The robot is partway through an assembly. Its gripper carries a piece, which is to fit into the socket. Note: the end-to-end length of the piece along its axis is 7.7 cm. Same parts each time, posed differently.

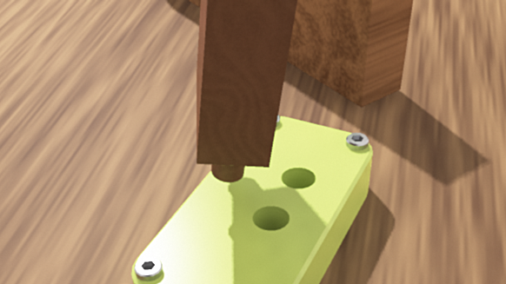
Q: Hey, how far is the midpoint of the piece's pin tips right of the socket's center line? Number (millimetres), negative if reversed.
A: -15

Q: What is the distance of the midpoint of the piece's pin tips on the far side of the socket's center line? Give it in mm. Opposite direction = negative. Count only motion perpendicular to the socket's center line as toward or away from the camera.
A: 7

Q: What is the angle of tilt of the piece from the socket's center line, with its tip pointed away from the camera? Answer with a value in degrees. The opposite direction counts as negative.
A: 3.5
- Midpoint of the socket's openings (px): x=285, y=197
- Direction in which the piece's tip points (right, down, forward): [-0.12, 0.69, 0.71]

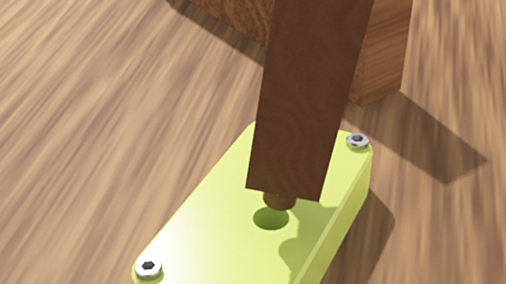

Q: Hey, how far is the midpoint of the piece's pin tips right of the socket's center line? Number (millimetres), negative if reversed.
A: -1

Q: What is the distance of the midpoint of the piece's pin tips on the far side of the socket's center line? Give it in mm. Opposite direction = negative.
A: -2

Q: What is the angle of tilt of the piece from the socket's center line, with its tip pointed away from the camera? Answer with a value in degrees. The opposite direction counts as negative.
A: 3.7
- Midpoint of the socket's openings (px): x=285, y=197
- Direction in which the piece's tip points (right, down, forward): [-0.14, 0.68, 0.72]

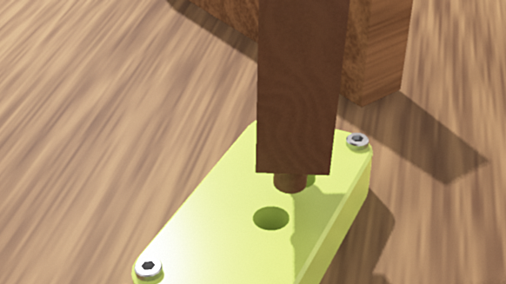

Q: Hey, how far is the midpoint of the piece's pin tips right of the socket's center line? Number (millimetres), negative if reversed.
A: 1

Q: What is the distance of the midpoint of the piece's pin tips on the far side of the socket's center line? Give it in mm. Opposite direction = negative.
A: 3

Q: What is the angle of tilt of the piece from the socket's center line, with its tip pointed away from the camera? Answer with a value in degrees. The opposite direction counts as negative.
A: 0.2
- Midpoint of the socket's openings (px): x=285, y=197
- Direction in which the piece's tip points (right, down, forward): [-0.03, 0.73, 0.68]

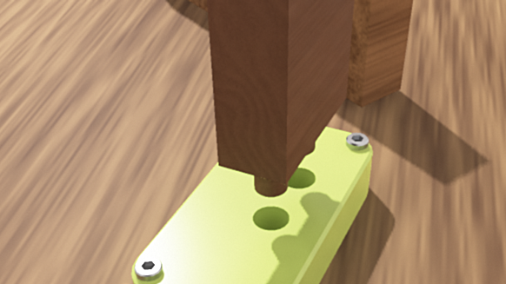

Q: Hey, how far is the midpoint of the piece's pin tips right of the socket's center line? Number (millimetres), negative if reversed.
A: 0

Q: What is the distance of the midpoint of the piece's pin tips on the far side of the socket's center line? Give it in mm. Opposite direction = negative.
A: 0

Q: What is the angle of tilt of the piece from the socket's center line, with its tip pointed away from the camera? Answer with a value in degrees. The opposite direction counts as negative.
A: 0.0
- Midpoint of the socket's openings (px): x=285, y=197
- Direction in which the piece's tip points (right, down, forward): [0.01, 0.73, 0.68]

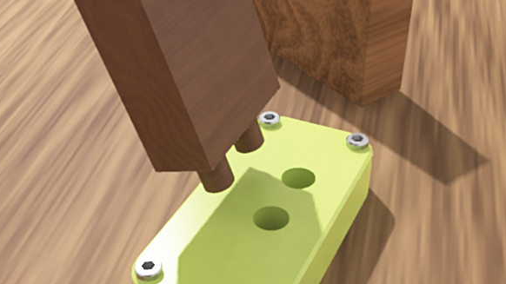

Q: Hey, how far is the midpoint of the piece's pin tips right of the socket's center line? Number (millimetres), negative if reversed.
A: -13

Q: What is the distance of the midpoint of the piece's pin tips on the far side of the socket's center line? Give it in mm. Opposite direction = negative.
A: 6

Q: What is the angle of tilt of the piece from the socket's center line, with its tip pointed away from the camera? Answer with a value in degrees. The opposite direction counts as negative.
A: -7.6
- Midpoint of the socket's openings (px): x=285, y=197
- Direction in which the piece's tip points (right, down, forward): [0.30, 0.78, 0.55]

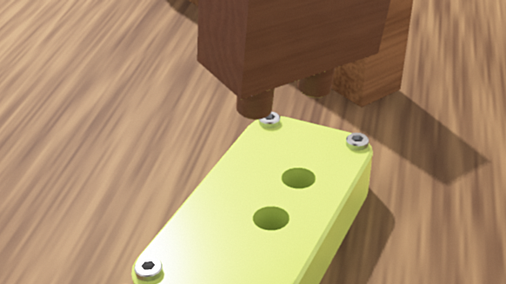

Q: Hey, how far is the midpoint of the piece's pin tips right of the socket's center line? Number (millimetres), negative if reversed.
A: 0

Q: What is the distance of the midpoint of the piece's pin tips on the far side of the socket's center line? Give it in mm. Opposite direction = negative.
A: 2

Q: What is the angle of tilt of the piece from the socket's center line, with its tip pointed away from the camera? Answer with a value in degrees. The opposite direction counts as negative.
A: 2.4
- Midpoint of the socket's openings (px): x=285, y=197
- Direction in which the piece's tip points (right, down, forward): [-0.09, 0.70, 0.71]

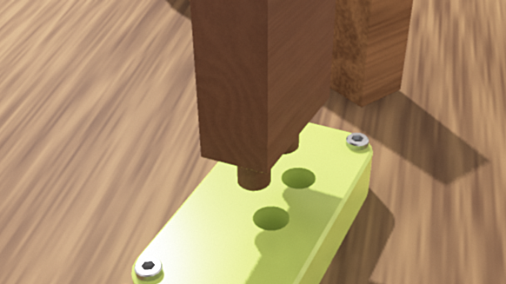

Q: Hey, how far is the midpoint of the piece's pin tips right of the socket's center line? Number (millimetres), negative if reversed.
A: -4

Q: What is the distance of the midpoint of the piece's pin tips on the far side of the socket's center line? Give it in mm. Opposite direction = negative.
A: 2

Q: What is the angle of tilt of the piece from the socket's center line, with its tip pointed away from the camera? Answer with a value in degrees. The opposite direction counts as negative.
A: -3.5
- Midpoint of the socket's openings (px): x=285, y=197
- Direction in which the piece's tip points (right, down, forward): [0.00, 0.77, 0.63]

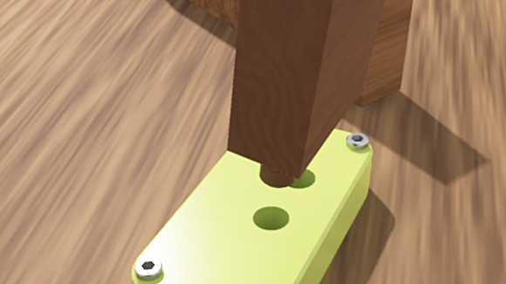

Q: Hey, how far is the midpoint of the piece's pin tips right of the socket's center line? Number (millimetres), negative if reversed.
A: 2

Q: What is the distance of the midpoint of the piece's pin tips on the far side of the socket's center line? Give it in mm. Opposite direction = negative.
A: -6

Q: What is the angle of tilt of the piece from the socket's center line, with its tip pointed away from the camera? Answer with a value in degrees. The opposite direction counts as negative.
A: 3.0
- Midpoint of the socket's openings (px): x=285, y=197
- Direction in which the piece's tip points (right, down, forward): [-0.11, 0.69, 0.72]
